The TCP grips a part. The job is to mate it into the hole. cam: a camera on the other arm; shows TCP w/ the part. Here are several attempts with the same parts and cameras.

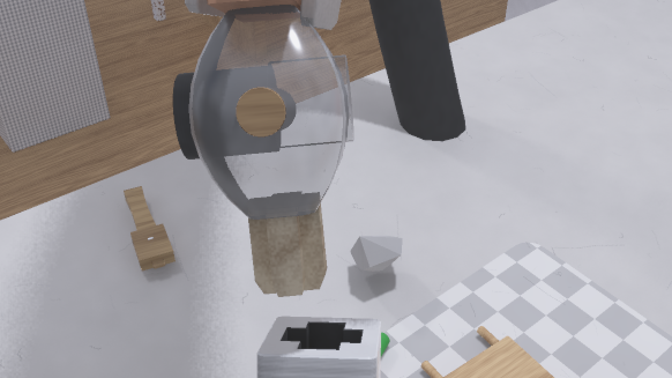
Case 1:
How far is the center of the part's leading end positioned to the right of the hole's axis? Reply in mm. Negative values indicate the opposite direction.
-6.6
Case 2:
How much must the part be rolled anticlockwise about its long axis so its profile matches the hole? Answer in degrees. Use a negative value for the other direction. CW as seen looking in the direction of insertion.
-3
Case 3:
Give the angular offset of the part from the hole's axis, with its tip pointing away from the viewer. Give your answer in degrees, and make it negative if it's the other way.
-2
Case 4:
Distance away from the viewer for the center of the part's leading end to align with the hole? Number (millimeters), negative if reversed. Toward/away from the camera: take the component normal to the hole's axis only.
2.9

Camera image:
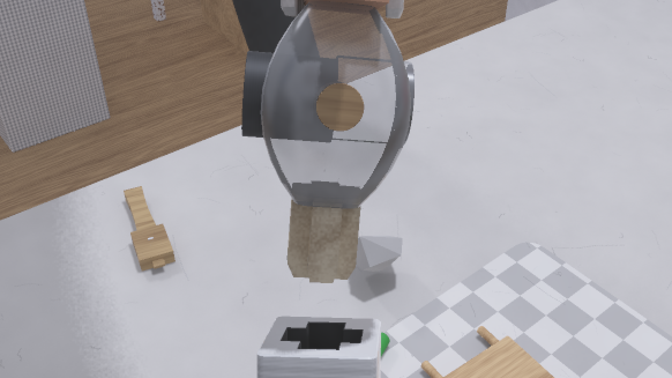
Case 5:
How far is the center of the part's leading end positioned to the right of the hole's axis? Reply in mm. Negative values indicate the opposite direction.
-0.8
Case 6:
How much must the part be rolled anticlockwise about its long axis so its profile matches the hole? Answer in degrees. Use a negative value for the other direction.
-9
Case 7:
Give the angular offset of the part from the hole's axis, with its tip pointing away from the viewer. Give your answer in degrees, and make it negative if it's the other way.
0
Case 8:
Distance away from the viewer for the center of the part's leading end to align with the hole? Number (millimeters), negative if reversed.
-2.3

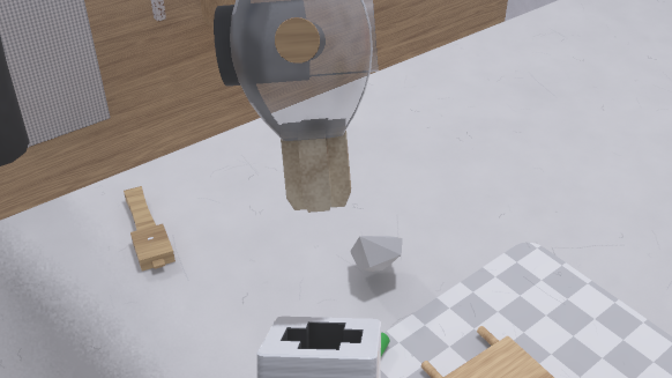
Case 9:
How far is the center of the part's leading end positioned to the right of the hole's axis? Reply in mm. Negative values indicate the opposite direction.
-0.8
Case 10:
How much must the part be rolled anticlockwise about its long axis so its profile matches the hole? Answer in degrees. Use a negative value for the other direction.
-3
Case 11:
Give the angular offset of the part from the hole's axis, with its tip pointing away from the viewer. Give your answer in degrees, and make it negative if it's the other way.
2
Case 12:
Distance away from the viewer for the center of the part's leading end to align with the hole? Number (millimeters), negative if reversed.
-14.6

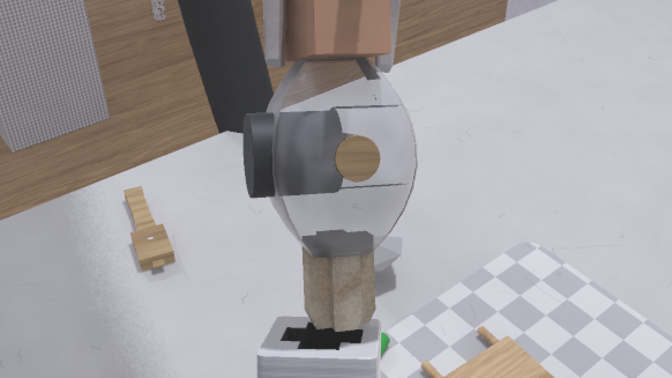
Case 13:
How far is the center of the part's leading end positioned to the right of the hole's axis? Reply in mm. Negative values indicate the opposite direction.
3.9
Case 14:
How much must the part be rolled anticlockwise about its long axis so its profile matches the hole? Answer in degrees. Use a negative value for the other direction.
-19
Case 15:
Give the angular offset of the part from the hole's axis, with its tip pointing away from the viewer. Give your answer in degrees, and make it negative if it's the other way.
-2
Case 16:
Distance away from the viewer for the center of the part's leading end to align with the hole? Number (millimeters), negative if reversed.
-2.9

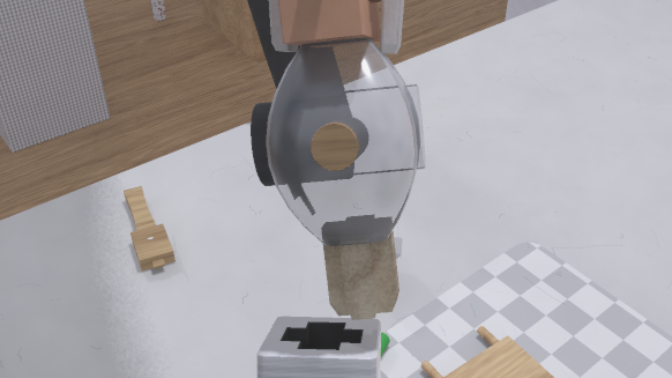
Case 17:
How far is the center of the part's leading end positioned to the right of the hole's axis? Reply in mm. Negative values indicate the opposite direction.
9.7
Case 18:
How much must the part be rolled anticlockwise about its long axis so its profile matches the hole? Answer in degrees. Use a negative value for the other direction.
3
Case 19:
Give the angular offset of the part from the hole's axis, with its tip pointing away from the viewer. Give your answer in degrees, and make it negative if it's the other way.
-1
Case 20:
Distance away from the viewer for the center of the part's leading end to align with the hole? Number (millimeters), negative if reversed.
-0.2

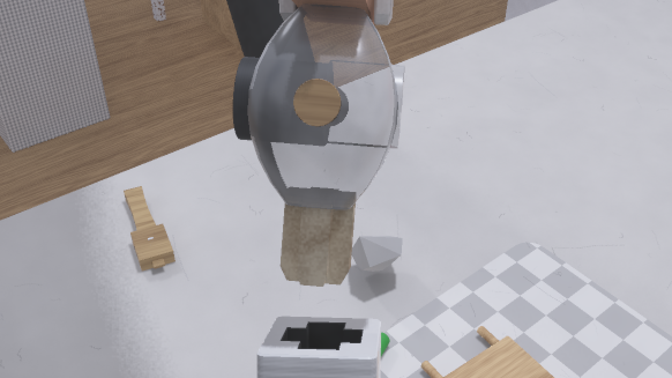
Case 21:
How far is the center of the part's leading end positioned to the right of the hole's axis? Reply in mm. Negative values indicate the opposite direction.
-1.9
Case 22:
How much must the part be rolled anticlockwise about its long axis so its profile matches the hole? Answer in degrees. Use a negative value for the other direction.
0
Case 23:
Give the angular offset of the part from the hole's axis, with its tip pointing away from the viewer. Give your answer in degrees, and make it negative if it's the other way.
-4
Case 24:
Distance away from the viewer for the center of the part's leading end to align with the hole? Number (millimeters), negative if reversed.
-1.2

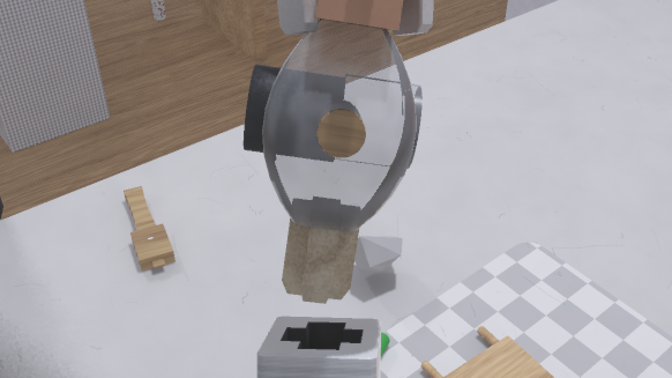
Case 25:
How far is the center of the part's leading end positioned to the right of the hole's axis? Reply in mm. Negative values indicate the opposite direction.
-2.0
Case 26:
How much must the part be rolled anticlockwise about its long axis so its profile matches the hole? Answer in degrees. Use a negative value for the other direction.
-7
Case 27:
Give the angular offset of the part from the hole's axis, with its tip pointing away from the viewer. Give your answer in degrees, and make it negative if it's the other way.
3
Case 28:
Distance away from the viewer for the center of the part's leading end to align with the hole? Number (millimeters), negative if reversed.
-0.7

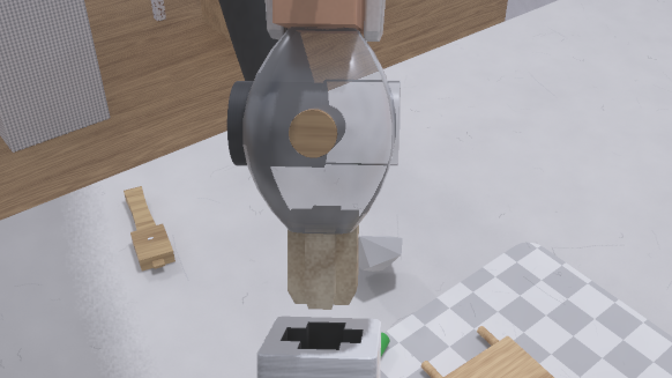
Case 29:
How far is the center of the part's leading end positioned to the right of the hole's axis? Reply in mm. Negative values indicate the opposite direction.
0.0
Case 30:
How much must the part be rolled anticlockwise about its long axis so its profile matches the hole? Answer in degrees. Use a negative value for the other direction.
0
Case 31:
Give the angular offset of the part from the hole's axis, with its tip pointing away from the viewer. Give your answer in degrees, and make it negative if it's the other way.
0
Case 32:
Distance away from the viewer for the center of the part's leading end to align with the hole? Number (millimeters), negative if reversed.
0.0
